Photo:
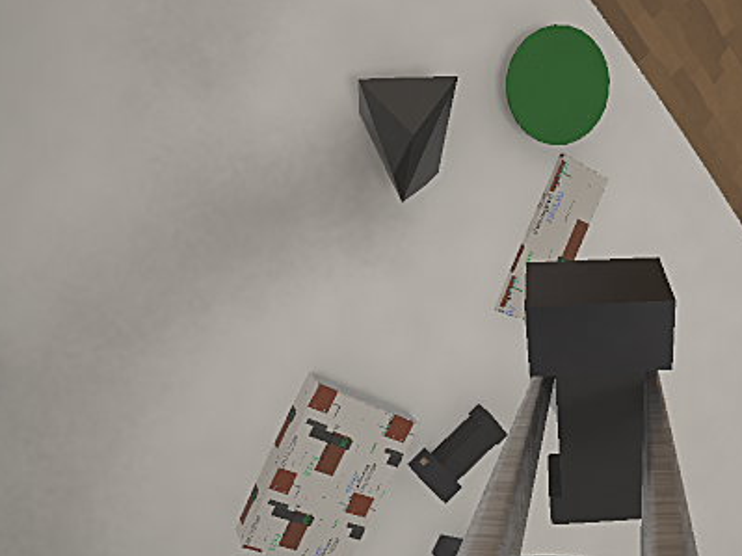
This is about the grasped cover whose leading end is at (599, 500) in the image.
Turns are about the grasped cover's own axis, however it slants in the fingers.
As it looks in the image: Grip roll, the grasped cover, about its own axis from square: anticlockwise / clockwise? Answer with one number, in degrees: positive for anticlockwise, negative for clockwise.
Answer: 8
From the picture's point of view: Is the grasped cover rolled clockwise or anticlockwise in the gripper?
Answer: anticlockwise
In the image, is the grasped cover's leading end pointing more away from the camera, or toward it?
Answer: away
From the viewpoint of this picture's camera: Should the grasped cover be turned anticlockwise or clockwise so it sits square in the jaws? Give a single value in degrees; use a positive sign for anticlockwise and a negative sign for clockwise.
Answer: -8
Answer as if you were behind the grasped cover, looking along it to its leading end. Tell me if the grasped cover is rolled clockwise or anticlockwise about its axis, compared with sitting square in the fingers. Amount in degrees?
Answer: anticlockwise, 8°
